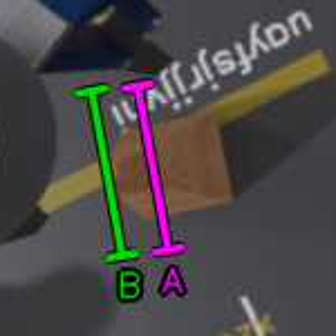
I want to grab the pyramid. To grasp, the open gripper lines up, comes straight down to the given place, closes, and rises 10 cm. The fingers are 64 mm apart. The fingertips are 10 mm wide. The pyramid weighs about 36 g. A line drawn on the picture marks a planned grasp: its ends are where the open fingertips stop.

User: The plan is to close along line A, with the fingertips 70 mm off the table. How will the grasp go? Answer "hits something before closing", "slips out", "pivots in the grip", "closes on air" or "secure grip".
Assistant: secure grip
